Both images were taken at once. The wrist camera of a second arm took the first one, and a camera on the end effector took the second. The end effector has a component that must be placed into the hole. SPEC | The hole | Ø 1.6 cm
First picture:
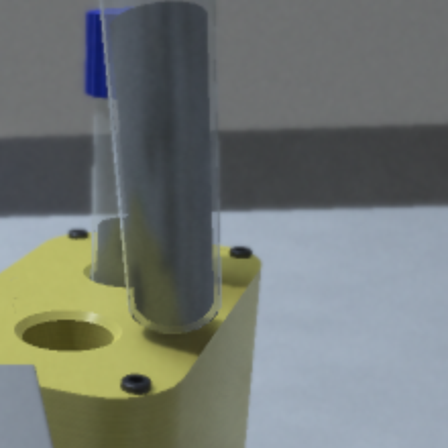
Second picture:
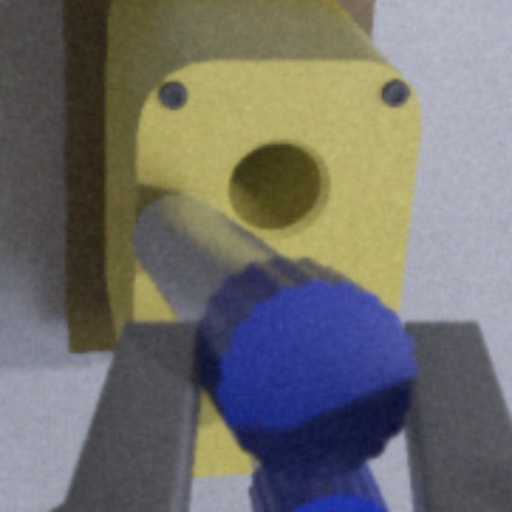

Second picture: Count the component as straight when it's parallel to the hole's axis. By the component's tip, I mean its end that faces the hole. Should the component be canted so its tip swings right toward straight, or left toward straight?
Right
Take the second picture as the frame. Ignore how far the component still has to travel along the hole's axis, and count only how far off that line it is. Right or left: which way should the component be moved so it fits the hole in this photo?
right
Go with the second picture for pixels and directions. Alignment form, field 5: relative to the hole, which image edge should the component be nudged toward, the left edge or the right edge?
Right edge
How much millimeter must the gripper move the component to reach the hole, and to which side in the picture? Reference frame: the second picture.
18.0 mm to the right
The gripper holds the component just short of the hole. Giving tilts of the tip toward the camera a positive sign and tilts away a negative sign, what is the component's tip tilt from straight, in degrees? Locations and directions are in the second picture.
-17°
